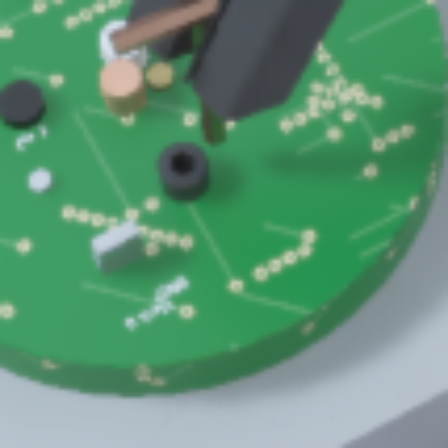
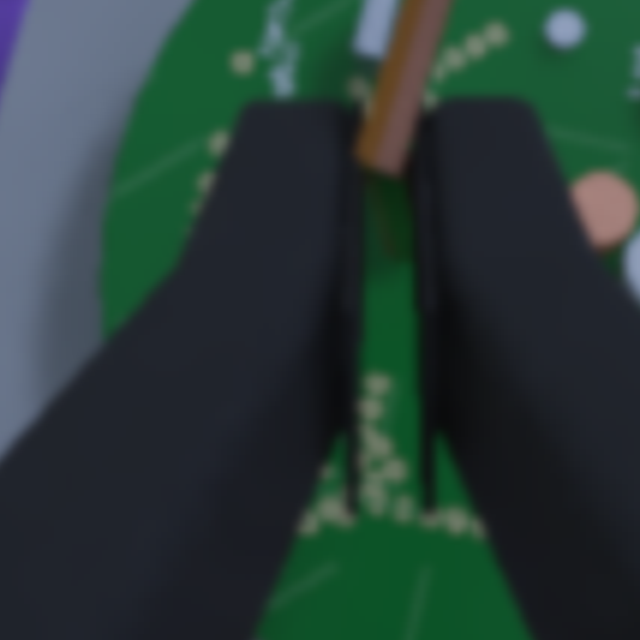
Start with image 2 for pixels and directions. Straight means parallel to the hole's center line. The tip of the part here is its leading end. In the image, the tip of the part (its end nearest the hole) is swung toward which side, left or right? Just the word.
right
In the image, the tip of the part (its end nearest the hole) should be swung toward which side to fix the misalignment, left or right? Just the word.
left
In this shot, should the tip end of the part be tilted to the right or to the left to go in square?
It should be tilted to the left.
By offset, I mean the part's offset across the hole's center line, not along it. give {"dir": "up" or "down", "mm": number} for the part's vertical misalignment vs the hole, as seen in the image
{"dir": "down", "mm": 5.5}
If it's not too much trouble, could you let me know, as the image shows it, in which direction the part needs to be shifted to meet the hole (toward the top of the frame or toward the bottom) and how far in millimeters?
Toward the top of the frame, 5.5 mm
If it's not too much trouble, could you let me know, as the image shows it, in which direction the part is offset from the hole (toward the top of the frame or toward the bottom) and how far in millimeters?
Toward the bottom of the frame, 5.5 mm
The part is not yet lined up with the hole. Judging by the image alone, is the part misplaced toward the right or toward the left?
Toward the left
